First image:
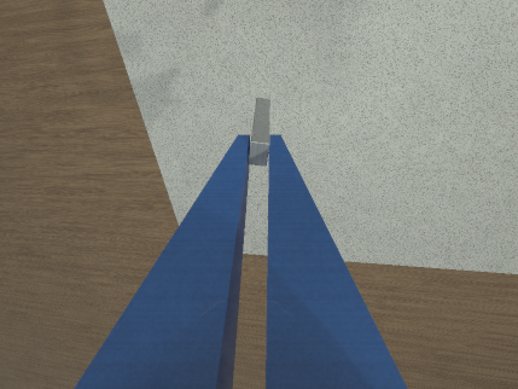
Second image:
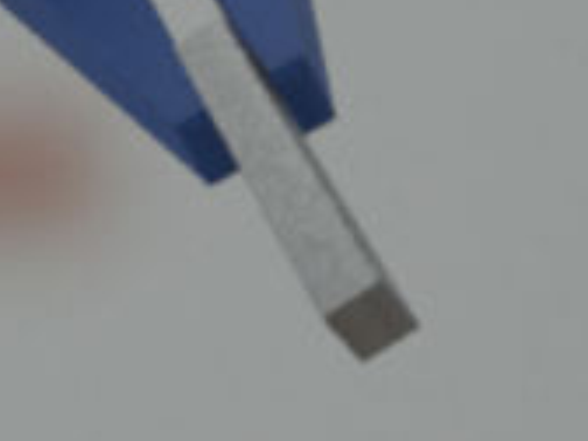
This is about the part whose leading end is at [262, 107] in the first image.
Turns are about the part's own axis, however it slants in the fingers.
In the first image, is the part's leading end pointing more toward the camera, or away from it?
Away
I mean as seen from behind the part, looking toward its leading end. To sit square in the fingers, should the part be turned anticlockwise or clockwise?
Anticlockwise
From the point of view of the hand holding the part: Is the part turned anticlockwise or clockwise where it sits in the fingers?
Clockwise
